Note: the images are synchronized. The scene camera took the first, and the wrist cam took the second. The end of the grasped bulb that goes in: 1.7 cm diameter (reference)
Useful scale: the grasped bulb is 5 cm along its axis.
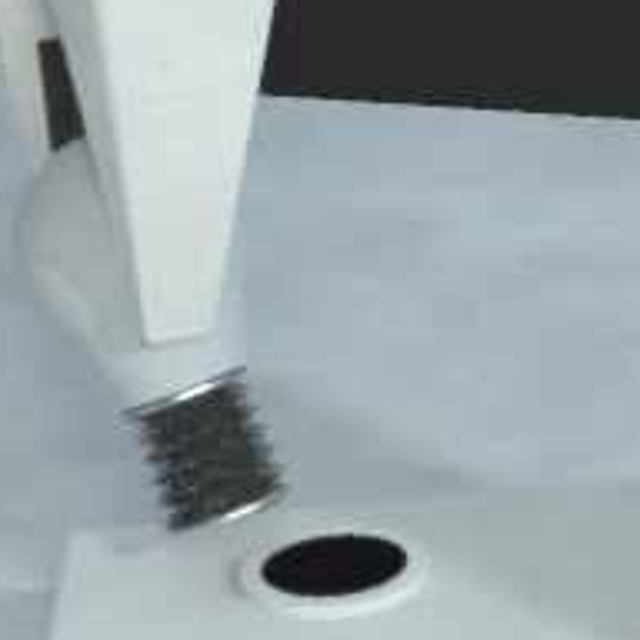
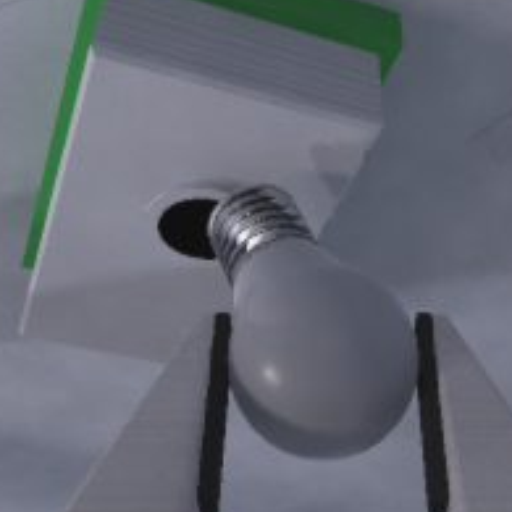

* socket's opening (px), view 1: (334, 565)
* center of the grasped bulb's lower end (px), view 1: (231, 516)
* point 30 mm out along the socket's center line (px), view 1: (309, 335)
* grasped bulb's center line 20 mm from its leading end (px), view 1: (173, 364)
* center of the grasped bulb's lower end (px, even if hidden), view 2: (250, 218)
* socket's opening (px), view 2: (204, 230)
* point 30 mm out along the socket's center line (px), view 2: (187, 367)
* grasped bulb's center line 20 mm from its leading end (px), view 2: (288, 291)
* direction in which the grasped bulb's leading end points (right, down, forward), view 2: [-0.37, -0.51, 0.77]
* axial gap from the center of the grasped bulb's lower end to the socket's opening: 5 mm
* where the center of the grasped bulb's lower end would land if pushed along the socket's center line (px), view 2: (252, 197)
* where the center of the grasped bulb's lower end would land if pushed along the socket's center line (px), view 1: (236, 554)
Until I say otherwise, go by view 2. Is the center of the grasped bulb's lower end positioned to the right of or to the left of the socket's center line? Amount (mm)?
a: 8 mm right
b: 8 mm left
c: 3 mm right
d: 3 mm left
a
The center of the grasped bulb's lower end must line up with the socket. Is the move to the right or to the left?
left
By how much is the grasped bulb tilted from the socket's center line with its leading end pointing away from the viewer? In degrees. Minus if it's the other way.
+12
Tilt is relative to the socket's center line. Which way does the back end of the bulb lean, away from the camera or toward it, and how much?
Toward the camera, 12 degrees.
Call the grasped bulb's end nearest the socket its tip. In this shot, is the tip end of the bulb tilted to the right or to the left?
It's tilted to the left.
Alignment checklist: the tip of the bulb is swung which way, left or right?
left
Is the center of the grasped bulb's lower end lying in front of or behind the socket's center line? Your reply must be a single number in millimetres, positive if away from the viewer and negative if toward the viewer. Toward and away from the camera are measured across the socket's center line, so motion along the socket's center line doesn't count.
-11
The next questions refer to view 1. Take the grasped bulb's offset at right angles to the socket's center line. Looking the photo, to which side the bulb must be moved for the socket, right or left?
Right
